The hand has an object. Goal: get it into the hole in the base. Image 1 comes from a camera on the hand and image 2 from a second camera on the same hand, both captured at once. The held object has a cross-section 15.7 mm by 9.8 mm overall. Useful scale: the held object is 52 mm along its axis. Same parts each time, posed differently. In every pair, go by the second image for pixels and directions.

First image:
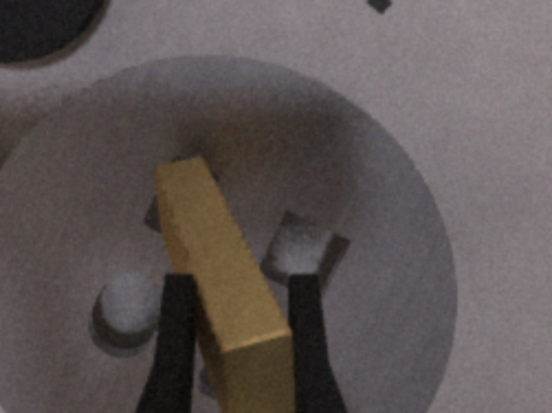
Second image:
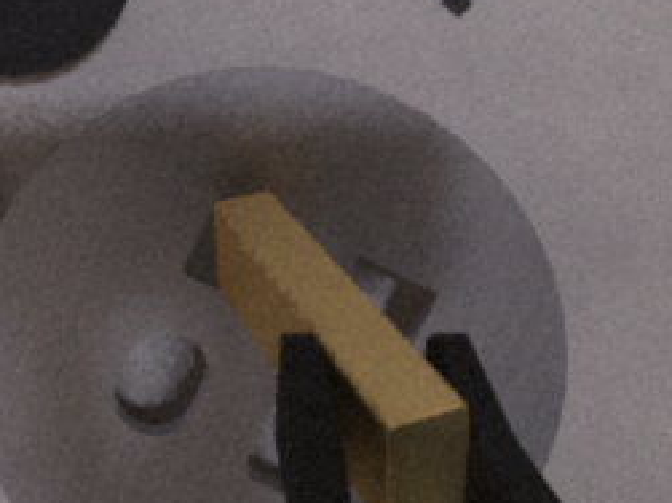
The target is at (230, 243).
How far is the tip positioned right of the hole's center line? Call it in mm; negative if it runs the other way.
+2.4
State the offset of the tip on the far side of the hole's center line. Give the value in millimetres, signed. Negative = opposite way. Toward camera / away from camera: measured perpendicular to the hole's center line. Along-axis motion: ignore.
-3.9
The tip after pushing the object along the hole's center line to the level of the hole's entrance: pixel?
(240, 218)
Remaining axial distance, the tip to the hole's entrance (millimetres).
10.2 mm

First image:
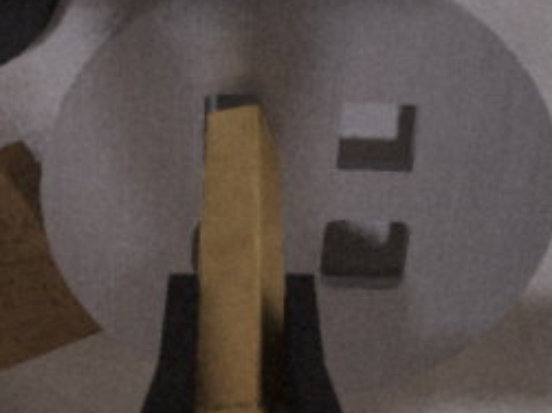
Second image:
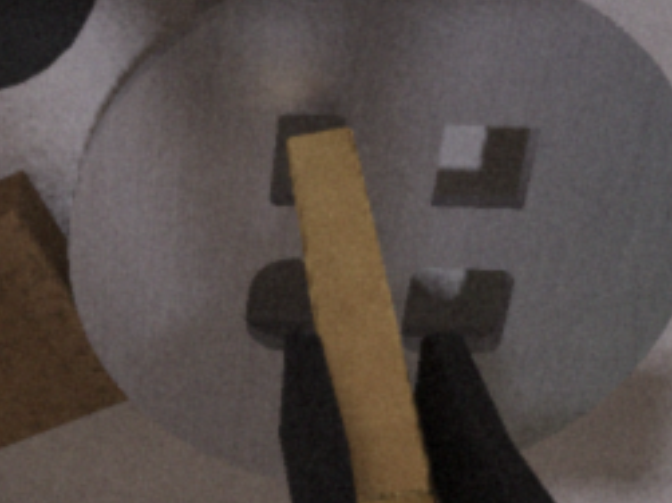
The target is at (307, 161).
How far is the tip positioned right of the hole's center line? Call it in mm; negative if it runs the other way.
+2.5
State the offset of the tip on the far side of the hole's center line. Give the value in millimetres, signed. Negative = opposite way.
-0.2
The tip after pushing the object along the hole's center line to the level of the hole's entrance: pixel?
(323, 156)
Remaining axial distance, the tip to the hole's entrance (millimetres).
2.5 mm

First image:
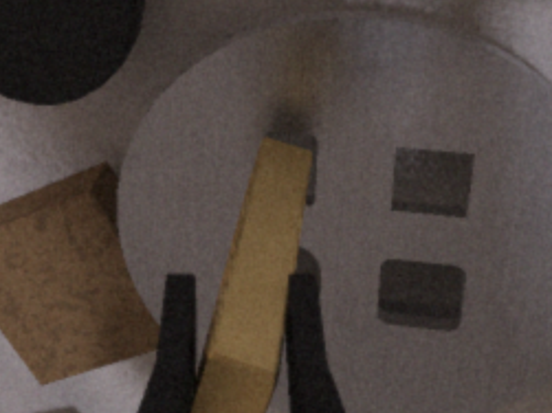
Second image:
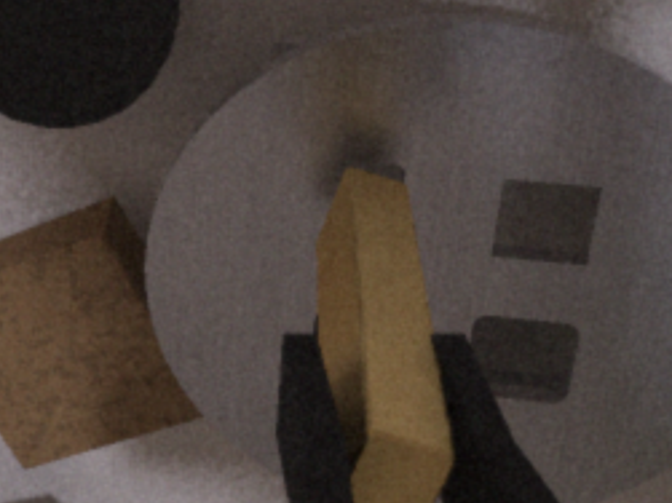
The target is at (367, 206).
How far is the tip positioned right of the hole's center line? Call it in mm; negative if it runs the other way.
-1.2
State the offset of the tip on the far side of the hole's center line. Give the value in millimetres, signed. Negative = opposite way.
-3.0
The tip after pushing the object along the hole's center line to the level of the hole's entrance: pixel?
(358, 190)
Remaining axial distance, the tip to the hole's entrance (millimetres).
6.6 mm

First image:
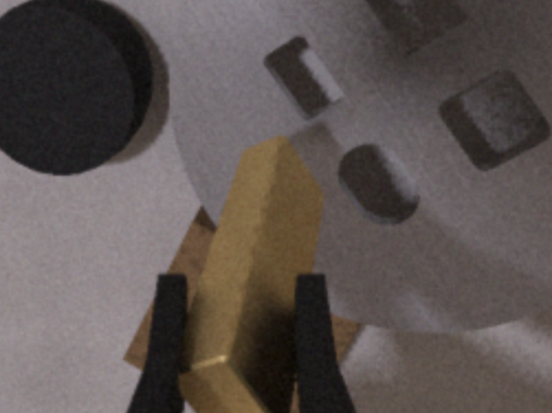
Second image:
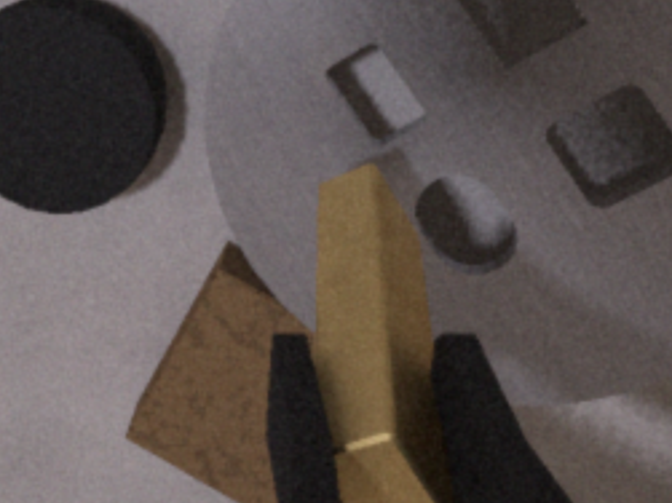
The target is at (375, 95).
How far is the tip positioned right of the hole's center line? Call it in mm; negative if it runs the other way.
-1.7
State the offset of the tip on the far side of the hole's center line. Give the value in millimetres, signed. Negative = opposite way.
+12.4
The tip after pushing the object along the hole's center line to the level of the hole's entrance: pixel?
(367, 164)
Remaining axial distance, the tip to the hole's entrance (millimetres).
18.6 mm
